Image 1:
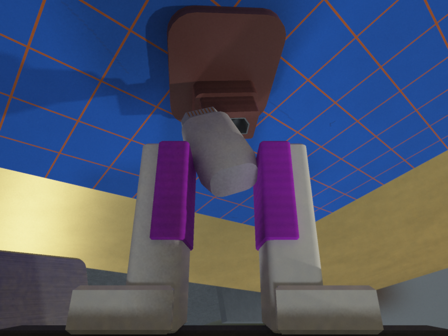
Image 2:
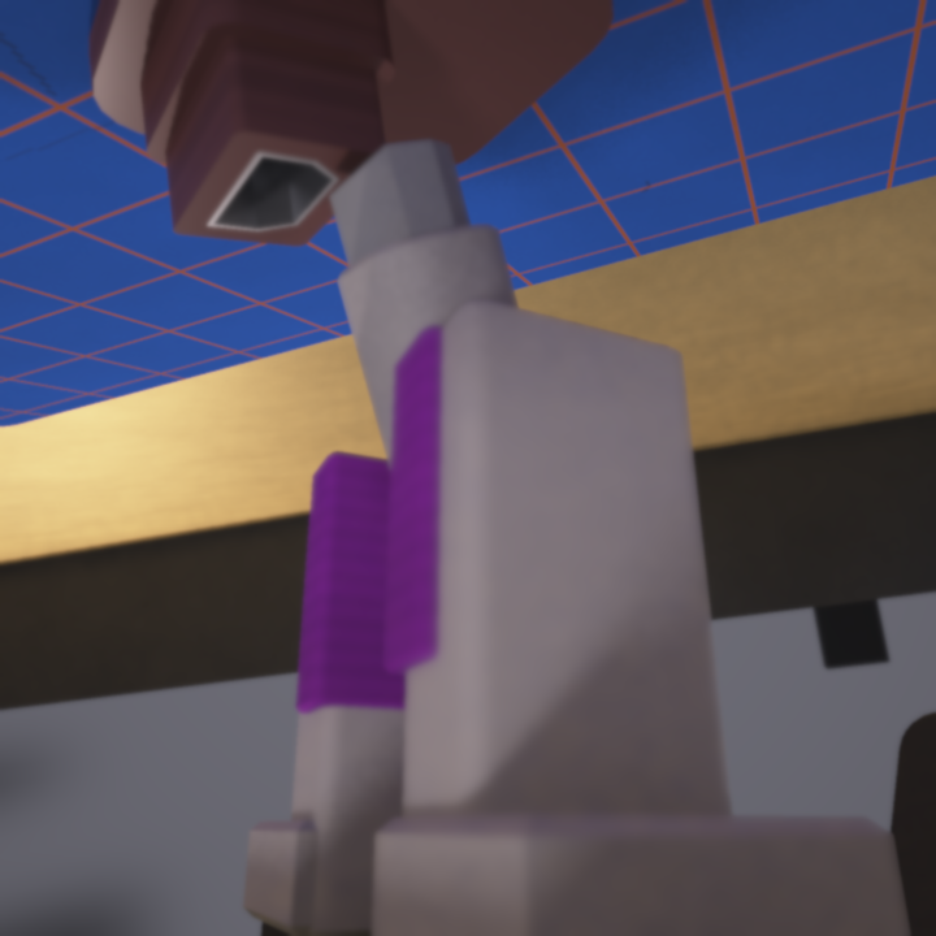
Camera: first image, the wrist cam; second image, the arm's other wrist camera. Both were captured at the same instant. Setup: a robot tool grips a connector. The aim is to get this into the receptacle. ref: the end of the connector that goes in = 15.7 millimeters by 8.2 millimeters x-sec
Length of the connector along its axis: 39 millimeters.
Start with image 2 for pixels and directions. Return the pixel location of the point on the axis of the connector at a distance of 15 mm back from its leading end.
(429, 309)

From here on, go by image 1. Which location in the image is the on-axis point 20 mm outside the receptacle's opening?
(239, 162)

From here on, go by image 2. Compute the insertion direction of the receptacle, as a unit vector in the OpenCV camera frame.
[-0.14, -0.98, 0.13]

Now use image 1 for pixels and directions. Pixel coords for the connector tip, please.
(200, 118)

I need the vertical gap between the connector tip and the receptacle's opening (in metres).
0.0018 m

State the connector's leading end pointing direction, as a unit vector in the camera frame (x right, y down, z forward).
[-0.33, -0.61, 0.72]

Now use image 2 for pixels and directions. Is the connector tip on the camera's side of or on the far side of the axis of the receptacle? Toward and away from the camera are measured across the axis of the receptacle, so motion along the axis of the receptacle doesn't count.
Camera's side

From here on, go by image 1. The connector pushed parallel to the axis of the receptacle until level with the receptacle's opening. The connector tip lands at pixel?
(199, 115)

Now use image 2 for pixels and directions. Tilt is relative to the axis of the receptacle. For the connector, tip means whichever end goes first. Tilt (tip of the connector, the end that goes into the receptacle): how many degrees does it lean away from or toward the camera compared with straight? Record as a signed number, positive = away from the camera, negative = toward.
-13°

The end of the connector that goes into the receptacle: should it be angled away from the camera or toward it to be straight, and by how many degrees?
Away from the camera, 13°

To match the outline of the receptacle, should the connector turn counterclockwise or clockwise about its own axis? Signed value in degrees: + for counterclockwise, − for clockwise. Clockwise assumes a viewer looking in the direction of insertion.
-7

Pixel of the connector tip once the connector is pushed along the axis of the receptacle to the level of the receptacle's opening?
(388, 149)

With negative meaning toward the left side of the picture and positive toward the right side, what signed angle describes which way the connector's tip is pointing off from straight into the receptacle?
-8°

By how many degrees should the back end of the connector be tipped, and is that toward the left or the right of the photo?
8°, toward the left.

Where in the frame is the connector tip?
(390, 165)

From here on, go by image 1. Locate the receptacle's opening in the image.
(229, 126)

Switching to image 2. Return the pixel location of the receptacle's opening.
(275, 197)

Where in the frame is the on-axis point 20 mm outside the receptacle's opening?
(296, 372)
